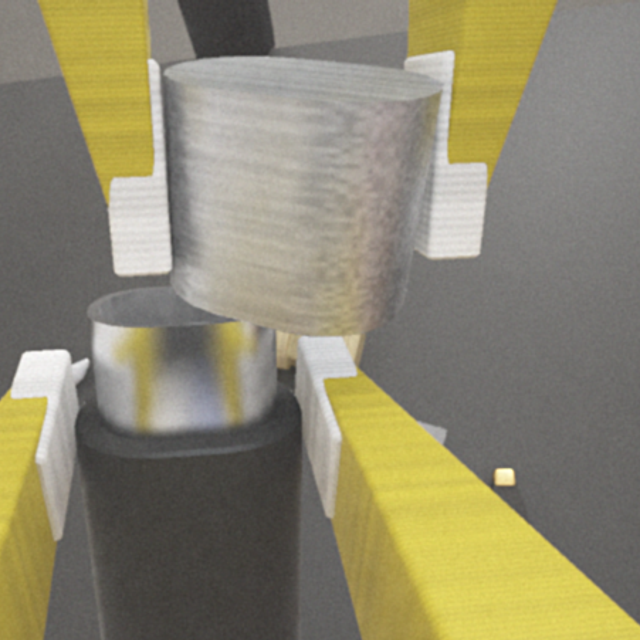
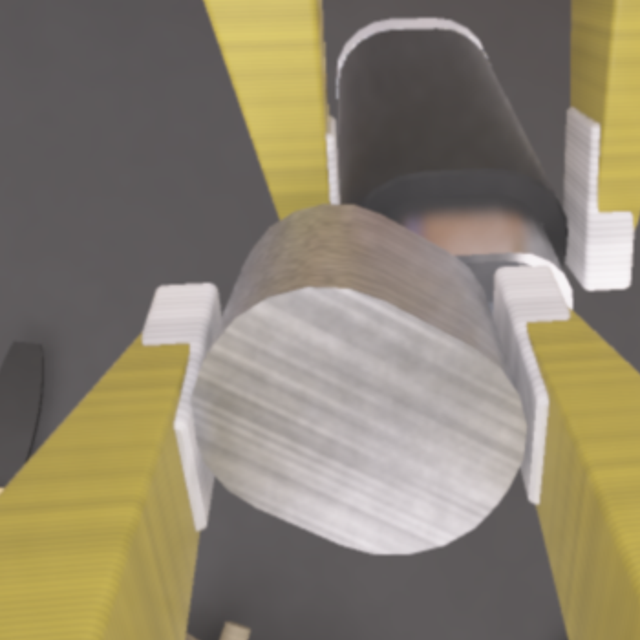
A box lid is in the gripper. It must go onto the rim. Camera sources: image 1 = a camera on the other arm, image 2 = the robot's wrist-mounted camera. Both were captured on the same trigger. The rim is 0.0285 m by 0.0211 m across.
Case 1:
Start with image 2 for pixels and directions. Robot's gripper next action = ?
Tilt the box lid's rear end 12° to the far side, pivoting on its leading end. Roll it 32° counterclockwise, as seen from its rear end. Shift the box lid 14.6 mm right and 5.9 mm to the far side. Then slide it straight on.
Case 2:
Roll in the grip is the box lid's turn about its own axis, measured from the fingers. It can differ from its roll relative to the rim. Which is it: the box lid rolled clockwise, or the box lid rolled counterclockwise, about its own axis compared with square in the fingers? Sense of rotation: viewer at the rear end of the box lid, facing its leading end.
clockwise
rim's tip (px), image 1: [182, 303]
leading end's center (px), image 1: [285, 283]
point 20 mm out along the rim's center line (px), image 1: [174, 168]
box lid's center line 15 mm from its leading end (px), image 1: [293, 183]
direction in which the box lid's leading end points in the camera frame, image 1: [-0.02, 0.85, 0.52]
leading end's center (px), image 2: [364, 315]
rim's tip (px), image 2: [472, 318]
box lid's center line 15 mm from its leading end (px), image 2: [363, 367]
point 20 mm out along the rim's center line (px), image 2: [496, 415]
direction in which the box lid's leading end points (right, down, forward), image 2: [-0.06, -0.34, 0.94]
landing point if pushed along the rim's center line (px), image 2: [363, 300]
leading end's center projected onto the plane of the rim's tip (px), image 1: [285, 305]
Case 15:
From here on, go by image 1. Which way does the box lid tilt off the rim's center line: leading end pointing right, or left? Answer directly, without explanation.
left
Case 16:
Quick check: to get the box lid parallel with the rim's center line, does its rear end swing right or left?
left
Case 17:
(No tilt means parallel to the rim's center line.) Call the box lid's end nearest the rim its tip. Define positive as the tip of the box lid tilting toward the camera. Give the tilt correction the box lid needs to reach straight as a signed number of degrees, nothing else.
11
